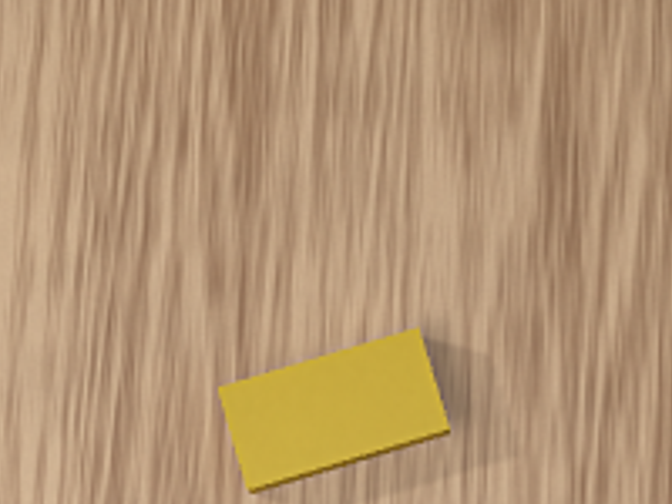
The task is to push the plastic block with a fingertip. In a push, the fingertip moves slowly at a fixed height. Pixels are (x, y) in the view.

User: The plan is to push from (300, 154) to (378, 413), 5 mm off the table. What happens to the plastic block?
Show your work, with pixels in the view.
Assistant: In the view, it goes mostly down.
The center of mass is at (334, 411).
The push's line passes right of the center of mass.
Pushing down, right of the center of mass, turns it clockwise.
Answer: It slides, and turns clockwise by about 25° (seen from above).
